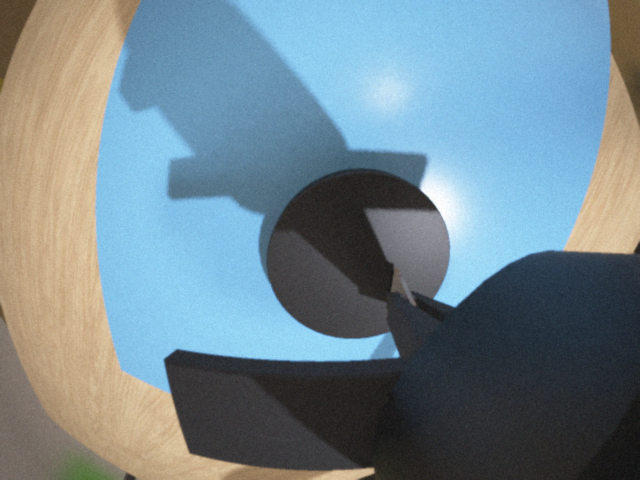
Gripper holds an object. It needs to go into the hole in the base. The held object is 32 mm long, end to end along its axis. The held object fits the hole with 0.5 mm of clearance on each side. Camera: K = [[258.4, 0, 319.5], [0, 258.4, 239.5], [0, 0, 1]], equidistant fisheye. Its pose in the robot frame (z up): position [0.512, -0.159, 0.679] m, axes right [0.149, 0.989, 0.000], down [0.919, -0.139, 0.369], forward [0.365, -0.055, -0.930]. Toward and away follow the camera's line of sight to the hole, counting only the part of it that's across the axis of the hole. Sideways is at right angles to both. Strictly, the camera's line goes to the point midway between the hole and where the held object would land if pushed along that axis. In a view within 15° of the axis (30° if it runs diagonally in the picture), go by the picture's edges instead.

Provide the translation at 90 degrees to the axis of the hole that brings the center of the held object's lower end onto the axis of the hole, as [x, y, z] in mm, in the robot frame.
[3.1, -0.3, 0.0]

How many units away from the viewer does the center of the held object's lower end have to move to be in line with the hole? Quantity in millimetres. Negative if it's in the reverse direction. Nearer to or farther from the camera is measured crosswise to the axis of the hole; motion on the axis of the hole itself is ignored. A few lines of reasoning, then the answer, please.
Leading end at [393, 287], hole at [391, 289]
Gap along the axis ≈ 2.8 mm
Pushed straight in, it lands at [392, 284]
Its miss has a component of 4.2 px toward the viewer
Scale that way ≈ 1.49 px/mm
Offset = 4.2 / 1.49 = 2.8 mm
Final answer: 2.8

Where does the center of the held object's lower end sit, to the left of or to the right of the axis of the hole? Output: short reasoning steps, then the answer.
Leading end at [393, 287], hole at [391, 289]
Gap along the axis ≈ 2.8 mm
Pushed straight in, it lands at [392, 284]
Its miss has a component of 2.4 px to the right
Scale that way ≈ 1.85 px/mm
Offset = 2.4 / 1.85 = 1.3 mm
Final answer: right

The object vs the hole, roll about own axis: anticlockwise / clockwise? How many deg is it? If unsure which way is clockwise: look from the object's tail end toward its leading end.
0 degrees

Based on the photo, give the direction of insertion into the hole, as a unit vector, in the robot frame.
[0.00, 0.00, -1.00]

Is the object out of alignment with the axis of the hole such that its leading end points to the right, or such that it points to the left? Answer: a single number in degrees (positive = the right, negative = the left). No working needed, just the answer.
2
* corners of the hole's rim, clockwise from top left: [391, 269], [397, 269], [391, 308], [386, 308]
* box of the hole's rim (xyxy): [386, 269, 397, 308]
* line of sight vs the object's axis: 36 degrees
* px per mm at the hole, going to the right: 1.8
